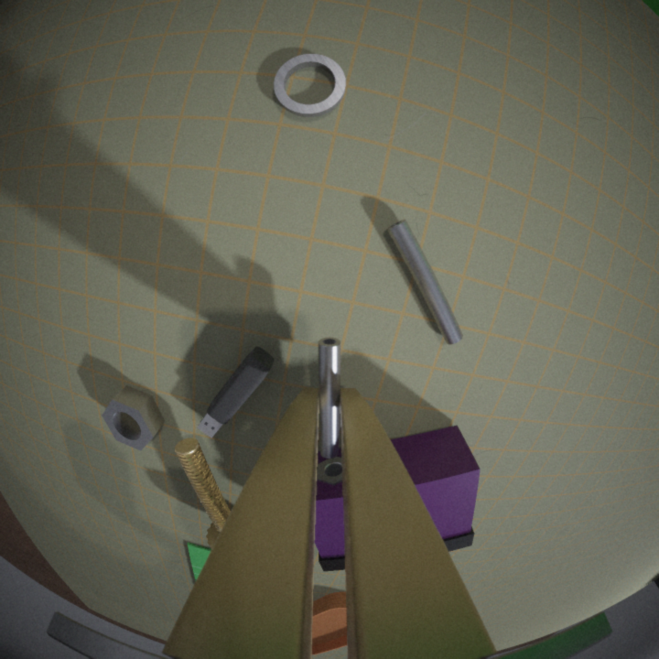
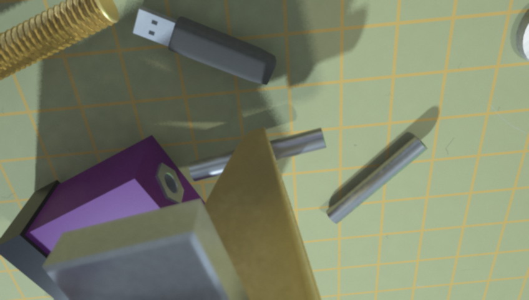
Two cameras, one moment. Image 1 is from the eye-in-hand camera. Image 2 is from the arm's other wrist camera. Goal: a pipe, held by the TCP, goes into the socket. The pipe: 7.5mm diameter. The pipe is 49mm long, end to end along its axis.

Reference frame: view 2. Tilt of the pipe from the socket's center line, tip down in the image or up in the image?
Up
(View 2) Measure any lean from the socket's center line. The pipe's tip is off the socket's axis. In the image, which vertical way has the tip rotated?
Up
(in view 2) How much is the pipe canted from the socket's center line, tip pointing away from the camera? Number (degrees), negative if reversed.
-2
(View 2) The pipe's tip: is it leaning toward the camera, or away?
toward
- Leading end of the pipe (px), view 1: (329, 452)
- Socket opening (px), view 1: (333, 469)
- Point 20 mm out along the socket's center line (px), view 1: (324, 433)
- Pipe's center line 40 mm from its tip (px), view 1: (329, 367)
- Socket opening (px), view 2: (171, 183)
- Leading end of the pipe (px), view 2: (193, 171)
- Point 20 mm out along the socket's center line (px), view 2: (217, 160)
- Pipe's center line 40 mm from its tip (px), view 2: (297, 144)
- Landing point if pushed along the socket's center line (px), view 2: (171, 182)
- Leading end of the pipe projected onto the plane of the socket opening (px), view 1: (333, 468)
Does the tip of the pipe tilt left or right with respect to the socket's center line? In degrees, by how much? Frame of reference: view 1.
Left, 11°
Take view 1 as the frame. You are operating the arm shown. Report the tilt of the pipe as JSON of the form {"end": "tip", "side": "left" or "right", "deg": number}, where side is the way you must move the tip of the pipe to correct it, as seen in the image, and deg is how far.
{"end": "tip", "side": "right", "deg": 11}
